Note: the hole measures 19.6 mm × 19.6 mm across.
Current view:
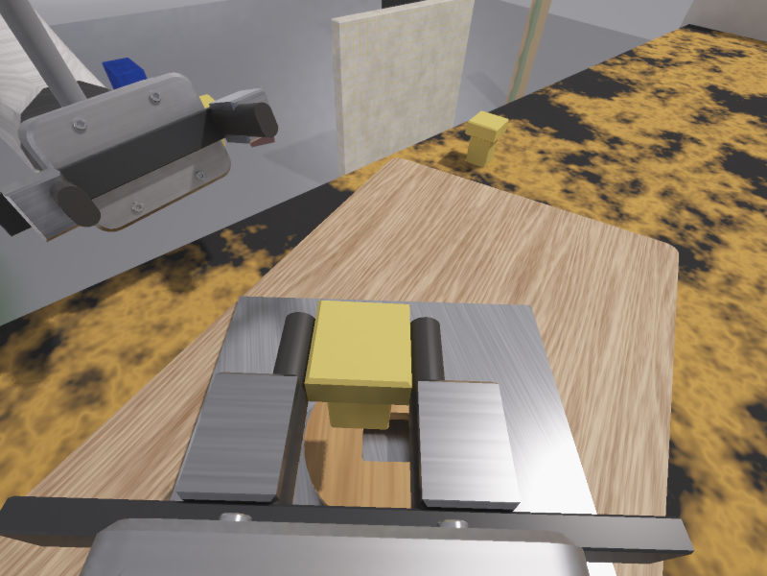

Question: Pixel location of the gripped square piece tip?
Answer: [361, 400]
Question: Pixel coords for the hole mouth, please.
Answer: [387, 435]
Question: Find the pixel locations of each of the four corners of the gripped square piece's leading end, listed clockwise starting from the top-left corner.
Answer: [335, 374], [389, 376], [388, 429], [329, 427]
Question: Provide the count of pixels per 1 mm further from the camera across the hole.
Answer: 2.5
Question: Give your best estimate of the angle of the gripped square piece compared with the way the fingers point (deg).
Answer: 90 degrees
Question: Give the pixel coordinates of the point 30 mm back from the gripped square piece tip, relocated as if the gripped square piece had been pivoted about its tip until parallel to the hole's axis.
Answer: [360, 349]
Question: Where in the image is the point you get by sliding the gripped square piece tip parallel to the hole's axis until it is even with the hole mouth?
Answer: [361, 443]
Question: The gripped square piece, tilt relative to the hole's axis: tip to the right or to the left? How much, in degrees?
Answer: left, 1 degree
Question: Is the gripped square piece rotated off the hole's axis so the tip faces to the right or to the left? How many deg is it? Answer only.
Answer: left, 1 degree
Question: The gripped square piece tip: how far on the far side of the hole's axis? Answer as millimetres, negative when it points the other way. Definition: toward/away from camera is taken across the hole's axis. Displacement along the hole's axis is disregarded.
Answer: -4
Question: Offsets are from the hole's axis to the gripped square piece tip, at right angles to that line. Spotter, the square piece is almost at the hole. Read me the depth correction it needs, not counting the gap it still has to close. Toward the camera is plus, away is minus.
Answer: -4 mm
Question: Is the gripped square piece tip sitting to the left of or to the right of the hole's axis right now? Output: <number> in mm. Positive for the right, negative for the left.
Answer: -10
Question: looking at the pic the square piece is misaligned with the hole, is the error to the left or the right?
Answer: to the left
